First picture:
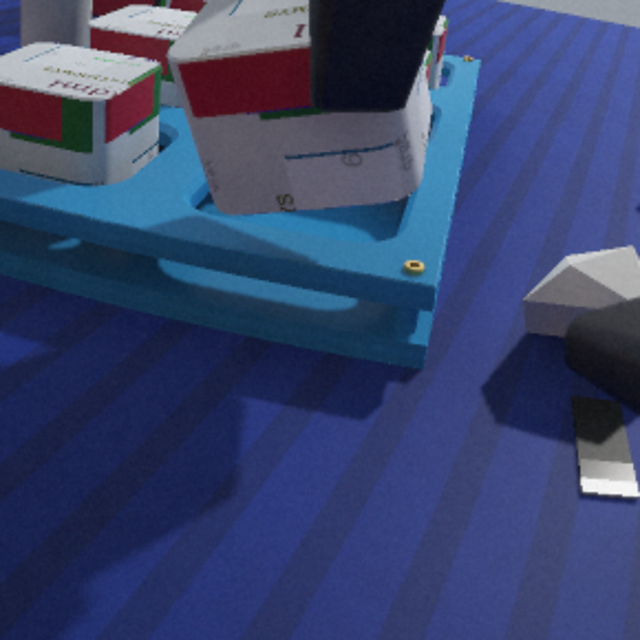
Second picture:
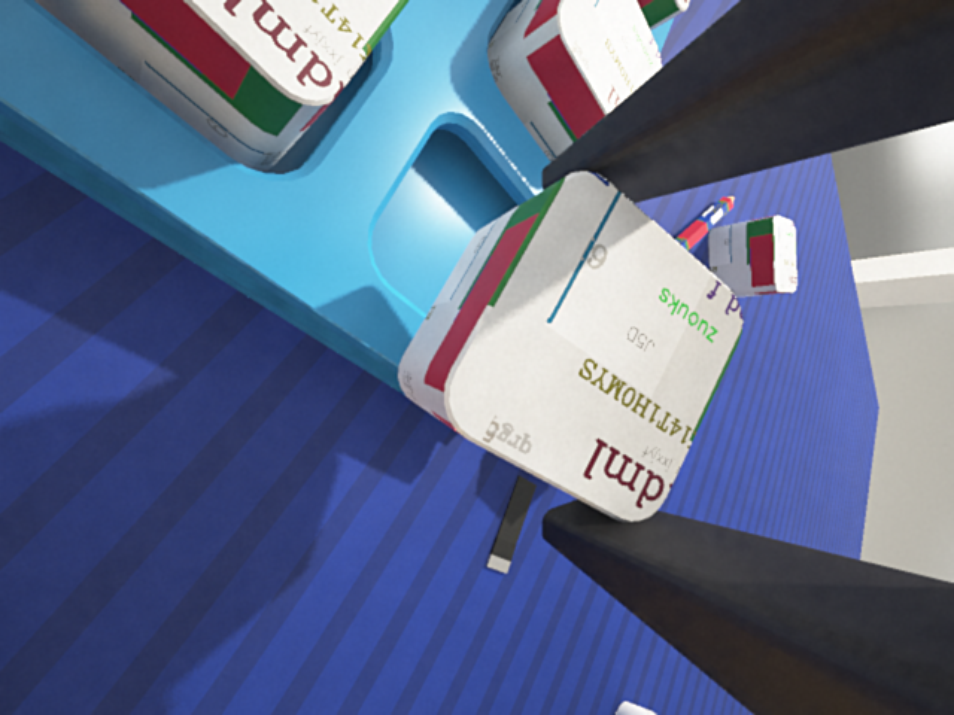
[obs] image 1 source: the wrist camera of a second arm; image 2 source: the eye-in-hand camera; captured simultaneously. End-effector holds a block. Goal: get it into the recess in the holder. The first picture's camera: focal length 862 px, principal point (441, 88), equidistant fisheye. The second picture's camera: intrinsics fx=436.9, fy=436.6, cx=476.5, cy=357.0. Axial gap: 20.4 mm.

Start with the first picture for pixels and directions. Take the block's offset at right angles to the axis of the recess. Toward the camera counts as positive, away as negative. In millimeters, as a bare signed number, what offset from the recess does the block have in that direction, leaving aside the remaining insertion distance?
29.8

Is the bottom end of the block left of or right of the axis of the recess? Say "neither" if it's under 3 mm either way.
Right

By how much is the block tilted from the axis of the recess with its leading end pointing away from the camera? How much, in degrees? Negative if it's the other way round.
10

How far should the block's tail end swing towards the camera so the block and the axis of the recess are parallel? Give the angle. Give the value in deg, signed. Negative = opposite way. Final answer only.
-10

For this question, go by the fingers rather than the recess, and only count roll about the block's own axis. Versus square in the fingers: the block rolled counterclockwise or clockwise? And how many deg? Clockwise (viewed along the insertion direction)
30° clockwise

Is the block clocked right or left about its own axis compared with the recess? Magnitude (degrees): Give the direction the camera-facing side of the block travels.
2° right

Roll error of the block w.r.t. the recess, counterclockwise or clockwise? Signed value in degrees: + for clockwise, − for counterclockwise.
-2

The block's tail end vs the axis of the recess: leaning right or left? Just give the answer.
Left

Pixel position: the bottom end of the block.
(328, 153)

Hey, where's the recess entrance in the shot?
(307, 185)

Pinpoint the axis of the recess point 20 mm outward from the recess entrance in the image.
(314, 112)

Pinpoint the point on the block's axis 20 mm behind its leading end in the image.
(307, 71)

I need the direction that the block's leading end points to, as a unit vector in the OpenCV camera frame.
[0.15, 0.88, 0.44]

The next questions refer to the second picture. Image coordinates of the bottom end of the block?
(516, 348)

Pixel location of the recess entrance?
(479, 243)

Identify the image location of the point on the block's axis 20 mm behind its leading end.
(562, 351)

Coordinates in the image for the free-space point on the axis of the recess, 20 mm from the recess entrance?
(534, 226)

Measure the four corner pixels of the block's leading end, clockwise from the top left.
(487, 215), (621, 317), (543, 470), (388, 385)

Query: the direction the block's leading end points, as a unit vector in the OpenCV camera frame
[-0.35, -0.05, 0.94]

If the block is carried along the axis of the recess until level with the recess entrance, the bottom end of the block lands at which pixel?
(461, 349)

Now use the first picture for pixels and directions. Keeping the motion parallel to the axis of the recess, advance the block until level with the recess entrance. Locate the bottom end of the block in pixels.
(319, 237)

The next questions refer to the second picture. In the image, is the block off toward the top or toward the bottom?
Bottom

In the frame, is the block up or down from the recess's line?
It's down from the line in the frame.
